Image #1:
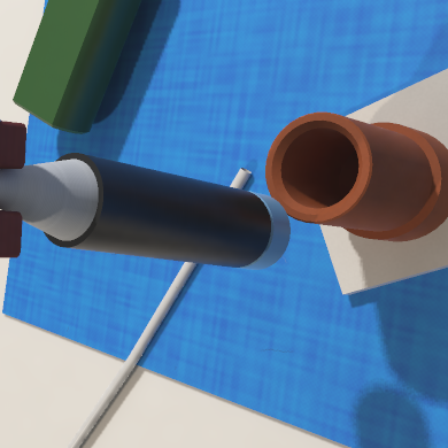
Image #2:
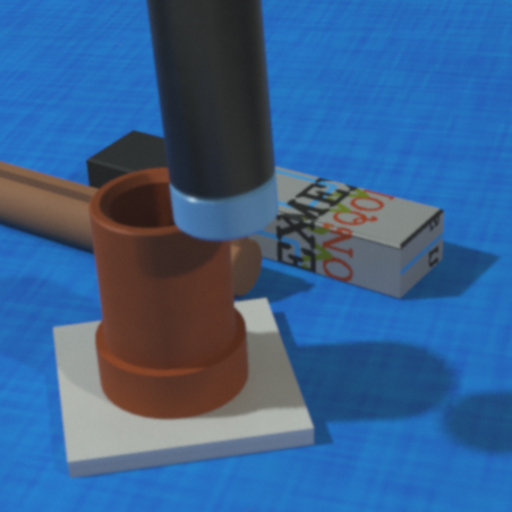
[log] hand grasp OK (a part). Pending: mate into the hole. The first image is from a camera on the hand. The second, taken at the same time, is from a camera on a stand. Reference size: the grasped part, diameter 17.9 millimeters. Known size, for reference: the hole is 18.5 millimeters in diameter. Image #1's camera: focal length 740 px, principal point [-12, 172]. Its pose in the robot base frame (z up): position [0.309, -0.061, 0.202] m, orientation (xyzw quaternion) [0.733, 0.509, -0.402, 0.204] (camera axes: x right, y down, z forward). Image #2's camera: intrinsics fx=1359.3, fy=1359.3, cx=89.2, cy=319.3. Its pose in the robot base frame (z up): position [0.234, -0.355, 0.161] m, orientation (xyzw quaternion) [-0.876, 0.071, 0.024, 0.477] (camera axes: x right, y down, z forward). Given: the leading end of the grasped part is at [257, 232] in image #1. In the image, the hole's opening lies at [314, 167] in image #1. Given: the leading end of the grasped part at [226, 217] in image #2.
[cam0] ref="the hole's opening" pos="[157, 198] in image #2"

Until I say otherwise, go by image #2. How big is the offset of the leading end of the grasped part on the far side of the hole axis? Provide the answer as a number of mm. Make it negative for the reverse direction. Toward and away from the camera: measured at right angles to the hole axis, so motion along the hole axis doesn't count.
-15
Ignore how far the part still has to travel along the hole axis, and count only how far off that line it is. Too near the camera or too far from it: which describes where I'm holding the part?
Too near the camera.
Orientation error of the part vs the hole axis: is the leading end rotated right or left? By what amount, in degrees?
right, 2.1°
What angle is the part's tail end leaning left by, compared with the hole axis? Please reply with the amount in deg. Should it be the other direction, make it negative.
+2.1
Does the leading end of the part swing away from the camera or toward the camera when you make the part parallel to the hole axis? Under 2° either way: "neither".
neither
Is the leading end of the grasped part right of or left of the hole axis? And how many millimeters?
right, 12 mm
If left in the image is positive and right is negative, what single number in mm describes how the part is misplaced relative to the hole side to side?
-12 mm
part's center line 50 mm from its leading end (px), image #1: [108, 206]
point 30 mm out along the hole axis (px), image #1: [235, 150]
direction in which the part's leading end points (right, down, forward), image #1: [0.79, 0.15, 0.59]
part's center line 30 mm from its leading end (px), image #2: [209, 53]
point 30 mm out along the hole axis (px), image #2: [143, 43]
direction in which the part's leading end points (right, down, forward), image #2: [0.15, 0.83, 0.53]
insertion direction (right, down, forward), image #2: [0.11, 0.83, 0.54]
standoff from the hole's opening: 3 mm
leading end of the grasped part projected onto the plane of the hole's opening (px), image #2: [227, 234]
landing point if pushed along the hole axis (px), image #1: [265, 232]
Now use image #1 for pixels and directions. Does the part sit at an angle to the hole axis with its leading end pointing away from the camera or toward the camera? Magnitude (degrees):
toward, 0.4°
